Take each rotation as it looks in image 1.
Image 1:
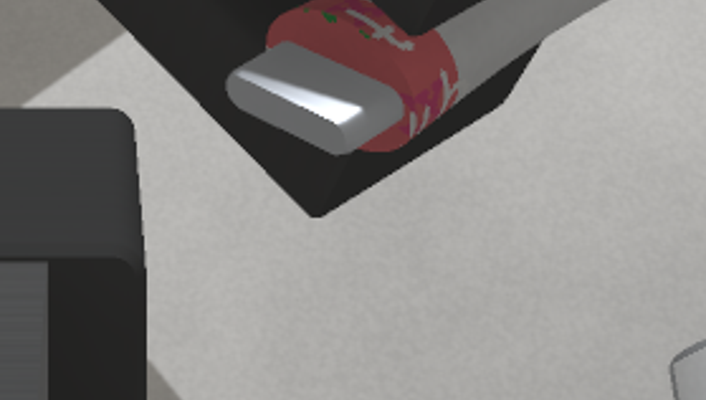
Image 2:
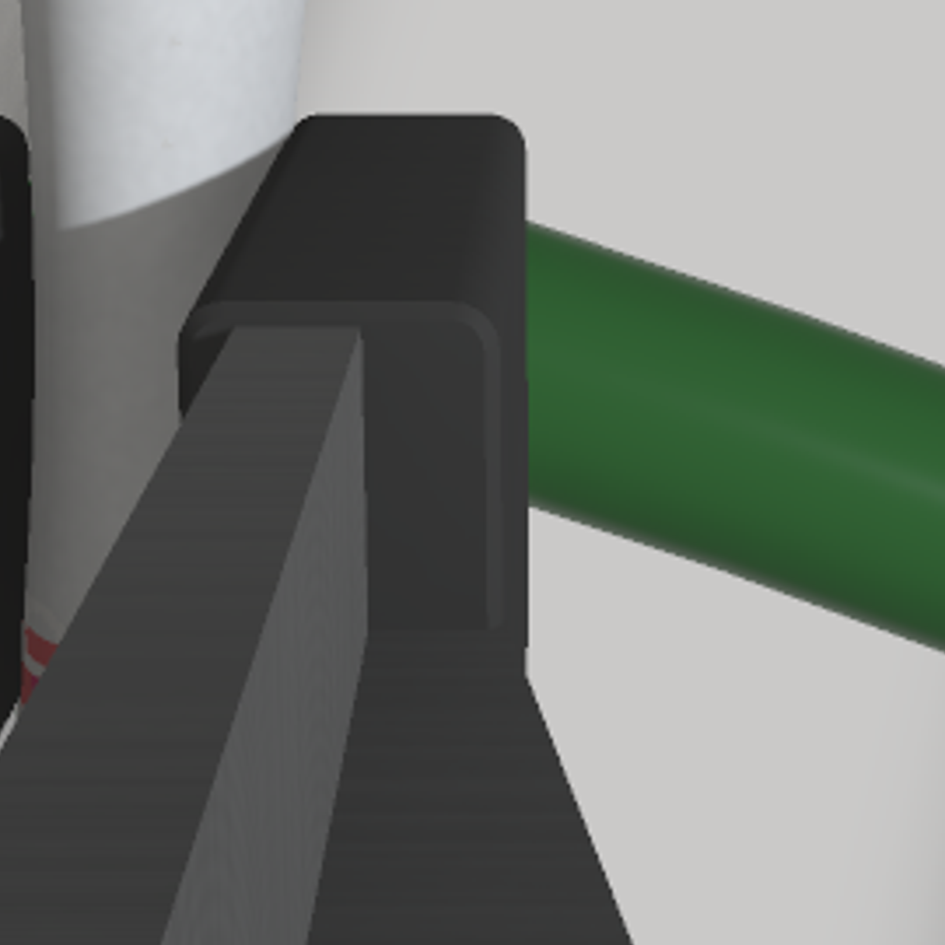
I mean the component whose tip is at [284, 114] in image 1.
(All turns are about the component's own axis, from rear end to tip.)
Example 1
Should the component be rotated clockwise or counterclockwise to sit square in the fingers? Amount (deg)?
25 deg clockwise
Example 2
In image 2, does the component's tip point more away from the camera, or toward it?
away
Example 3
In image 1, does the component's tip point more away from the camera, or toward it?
toward
